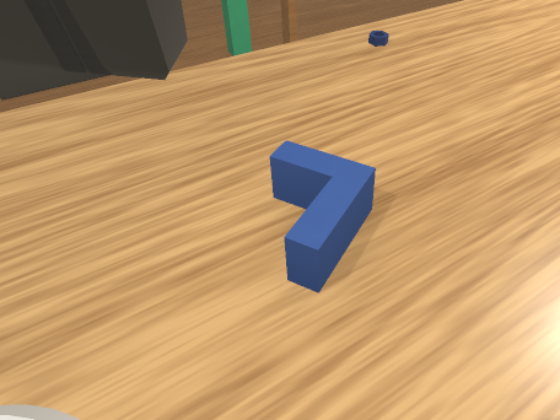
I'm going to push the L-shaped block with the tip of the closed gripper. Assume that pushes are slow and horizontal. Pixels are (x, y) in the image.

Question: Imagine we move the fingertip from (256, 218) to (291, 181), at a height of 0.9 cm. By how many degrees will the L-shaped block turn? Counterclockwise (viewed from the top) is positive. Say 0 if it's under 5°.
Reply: -19
